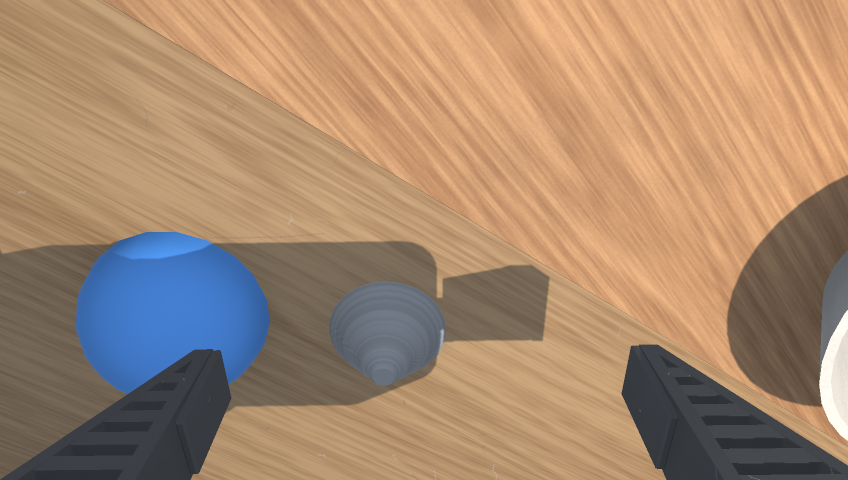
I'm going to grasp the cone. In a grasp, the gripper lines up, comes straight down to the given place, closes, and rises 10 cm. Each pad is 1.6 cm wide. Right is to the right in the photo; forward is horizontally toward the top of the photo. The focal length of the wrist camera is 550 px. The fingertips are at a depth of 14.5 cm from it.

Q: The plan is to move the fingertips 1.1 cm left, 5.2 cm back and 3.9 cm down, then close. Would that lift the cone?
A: No

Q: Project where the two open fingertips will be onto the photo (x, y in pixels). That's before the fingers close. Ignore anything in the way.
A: (252, 412) and (536, 409)

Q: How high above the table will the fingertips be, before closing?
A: 1.6 cm
